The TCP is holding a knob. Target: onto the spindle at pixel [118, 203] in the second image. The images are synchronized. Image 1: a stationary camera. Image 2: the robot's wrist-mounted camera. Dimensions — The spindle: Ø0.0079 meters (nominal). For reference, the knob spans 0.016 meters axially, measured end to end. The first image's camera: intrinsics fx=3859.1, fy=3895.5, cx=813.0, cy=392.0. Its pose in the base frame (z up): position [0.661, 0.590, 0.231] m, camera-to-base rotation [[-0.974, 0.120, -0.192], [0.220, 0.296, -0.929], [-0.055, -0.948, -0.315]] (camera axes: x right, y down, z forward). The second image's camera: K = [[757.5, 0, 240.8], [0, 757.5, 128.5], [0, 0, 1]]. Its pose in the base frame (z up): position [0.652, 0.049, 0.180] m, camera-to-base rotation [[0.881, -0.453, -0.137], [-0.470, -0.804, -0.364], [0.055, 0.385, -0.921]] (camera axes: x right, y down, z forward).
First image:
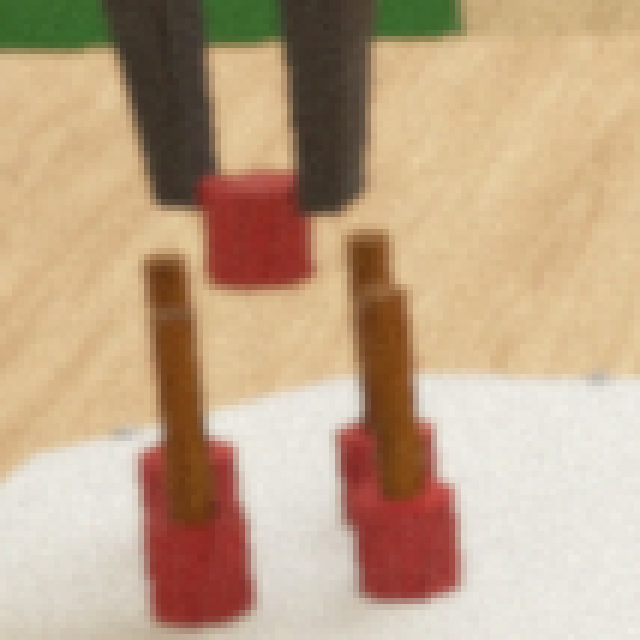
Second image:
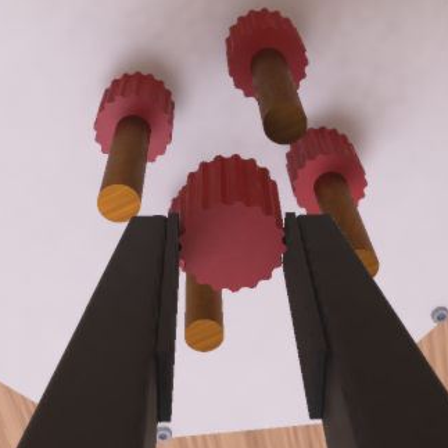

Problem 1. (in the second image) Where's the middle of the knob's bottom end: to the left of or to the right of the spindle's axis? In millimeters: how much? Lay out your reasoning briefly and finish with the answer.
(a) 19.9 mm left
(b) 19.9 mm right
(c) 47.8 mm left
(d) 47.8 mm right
Leading end at (229, 197), spindle at (118, 203)
Gap along the axis ≈ 2.0 mm
Pushed straight on, it lands at (229, 192)
Its miss has a component of 109.7 px to the right
Scale that way ≈ 5.5 px/mm
Offset = 109.7 / 5.5 = 19.9 mm
So: b

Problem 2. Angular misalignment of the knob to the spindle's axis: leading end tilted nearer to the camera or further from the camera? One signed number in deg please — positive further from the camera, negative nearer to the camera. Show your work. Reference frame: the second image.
If it were straight, the knob would be seen about 28° from end-on
It's seen about 31° from end-on
Its rear end leans 31 - 28 = 3° further from the camera, so its leading end points nearer to the camera
So: -3

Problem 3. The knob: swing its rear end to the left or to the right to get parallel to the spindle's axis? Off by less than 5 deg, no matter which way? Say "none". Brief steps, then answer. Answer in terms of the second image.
Leading end at (229, 197)
10 mm back along its center line: (231, 227)
If it were straight, that would be at (232, 225)
The difference has a component of 0.9 px to the left
At about 5.93 px/mm, that's 0.9 / 5.93 = 0.2 mm
Its rear end leans asin(0.2 / 10) = 1° that way, so its leading end points to the right
So: none

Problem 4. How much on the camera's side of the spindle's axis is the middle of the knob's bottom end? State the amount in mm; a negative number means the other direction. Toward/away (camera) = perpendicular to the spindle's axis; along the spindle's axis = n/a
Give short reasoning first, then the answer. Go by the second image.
The second image: leading end at (229, 197), spindle at (118, 203)
The first image: leading end at (261, 278), spindle at (383, 290)
Let g be the gap along the axis, d the offset away from the second image's camera, and s the offset to the right in the second image
s ≈ 19.9 mm
In the second image it looks -4.6 mm out along the axis: 0.48 g + 0.87 d - 0.13 s = -4.6
In the first image it looks 3.7 mm out along the axis: 0.96 g + 0.25 d + 0.13 s = 3.7
Solving: g = 2.1 mm, d = -3.4 mm
So: 3.4
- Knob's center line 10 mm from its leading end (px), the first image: (257, 217)
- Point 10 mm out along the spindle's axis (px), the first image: (378, 230)
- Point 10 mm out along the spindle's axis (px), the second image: (113, 231)
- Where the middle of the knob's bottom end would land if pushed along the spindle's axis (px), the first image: (262, 290)

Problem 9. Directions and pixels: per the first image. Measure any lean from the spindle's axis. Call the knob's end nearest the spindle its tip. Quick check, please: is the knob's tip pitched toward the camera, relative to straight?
Yes

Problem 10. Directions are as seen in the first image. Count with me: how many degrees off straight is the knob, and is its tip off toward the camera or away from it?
2 degrees, toward the camera.

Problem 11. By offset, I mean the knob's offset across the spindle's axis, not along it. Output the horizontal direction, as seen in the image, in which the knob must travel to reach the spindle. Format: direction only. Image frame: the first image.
right

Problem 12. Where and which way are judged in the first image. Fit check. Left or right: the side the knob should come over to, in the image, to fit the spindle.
Right
